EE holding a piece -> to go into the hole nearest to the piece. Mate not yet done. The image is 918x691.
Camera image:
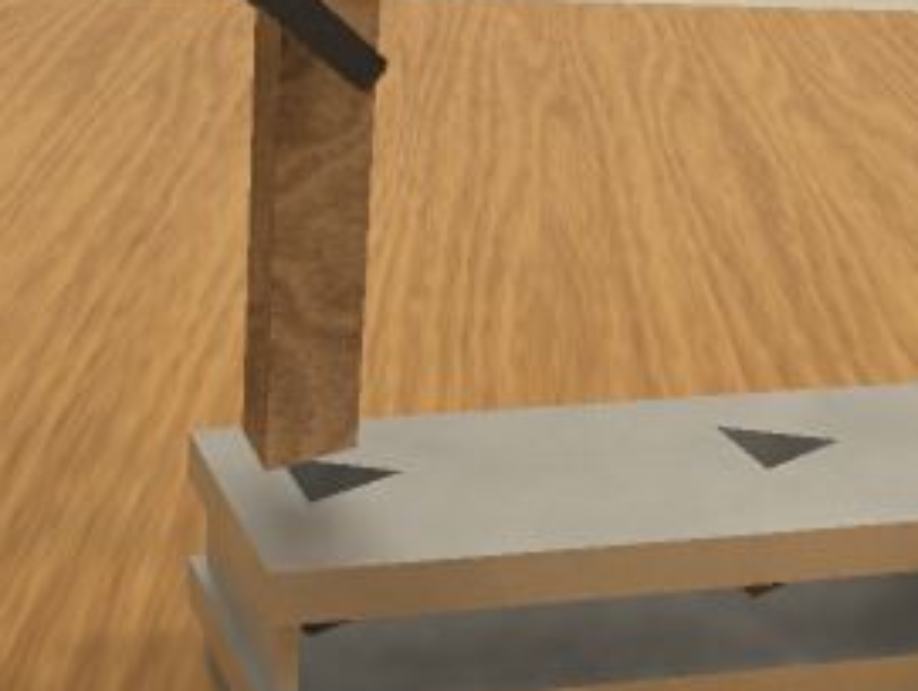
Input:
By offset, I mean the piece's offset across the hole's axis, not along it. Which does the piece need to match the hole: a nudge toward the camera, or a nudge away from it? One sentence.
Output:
It needs a nudge away from the camera.
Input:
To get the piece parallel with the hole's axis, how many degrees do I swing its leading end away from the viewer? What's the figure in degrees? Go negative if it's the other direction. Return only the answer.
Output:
1
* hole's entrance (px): (330, 476)
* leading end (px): (288, 449)
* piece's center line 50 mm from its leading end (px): (302, 93)
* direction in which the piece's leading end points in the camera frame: [-0.03, 0.93, 0.37]
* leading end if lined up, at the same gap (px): (331, 442)
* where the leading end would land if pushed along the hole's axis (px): (287, 484)
